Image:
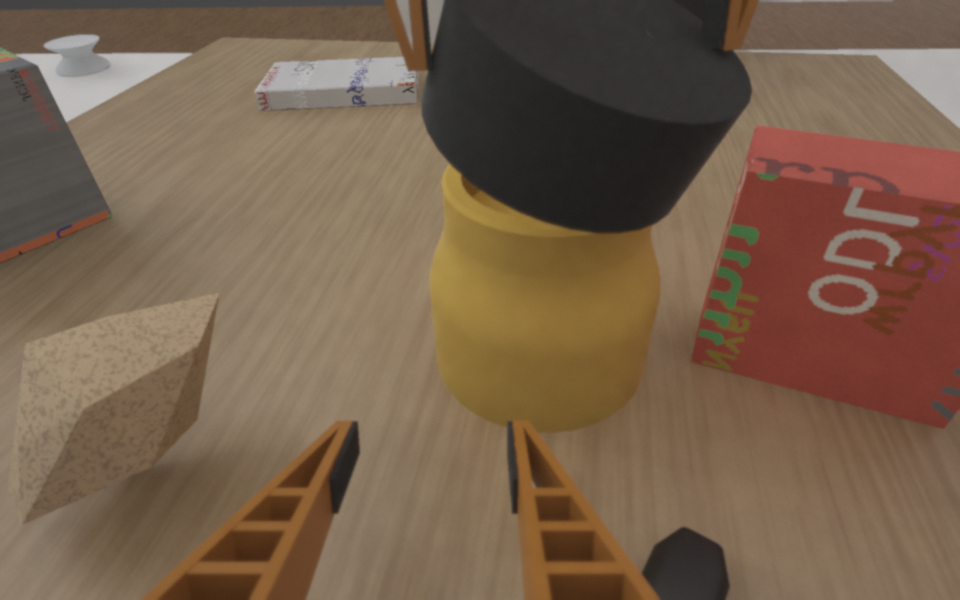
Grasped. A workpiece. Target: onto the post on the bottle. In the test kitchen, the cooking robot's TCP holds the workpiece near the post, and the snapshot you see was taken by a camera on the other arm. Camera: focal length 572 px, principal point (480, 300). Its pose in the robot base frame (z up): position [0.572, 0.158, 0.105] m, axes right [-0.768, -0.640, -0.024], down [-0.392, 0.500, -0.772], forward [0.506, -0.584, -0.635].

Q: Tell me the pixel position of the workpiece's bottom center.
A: (554, 135)
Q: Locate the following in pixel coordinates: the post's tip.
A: (548, 174)
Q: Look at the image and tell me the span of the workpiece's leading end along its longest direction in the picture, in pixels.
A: 276 px
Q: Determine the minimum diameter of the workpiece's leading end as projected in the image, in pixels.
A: 147 px
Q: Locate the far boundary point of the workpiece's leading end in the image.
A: (564, 72)
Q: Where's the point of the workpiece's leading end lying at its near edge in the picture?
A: (542, 222)
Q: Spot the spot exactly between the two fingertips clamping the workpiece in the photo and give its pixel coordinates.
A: (573, 58)
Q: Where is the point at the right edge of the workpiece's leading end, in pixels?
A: (678, 176)
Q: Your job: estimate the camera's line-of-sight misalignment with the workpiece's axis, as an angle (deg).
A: 60 deg
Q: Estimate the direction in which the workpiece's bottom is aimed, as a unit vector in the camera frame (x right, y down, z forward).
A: [-0.28, 0.61, 0.74]
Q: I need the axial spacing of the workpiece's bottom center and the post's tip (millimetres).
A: 12.3 mm
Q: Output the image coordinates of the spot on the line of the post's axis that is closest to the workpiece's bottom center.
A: (552, 115)
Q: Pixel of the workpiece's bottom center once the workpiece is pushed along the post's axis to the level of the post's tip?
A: (551, 196)
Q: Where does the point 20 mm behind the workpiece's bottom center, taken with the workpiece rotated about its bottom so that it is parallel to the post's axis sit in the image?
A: (562, 14)
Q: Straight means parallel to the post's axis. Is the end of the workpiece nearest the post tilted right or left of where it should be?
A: left
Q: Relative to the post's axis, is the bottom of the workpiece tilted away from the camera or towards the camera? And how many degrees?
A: away, 9 deg
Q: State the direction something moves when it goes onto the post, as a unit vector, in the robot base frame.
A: [0.00, 0.00, -1.00]
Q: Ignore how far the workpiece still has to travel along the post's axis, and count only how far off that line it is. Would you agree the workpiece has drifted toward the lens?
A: Yes
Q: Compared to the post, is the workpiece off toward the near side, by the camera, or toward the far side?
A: Toward the near side, 9.2 mm.
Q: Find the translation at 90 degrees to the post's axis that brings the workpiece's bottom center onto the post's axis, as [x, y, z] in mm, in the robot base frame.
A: [5.6, -7.4, 0.0]
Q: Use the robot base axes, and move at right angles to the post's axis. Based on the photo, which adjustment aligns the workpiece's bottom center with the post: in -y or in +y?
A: -y
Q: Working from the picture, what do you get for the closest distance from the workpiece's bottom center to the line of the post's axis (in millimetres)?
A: 9.2 mm
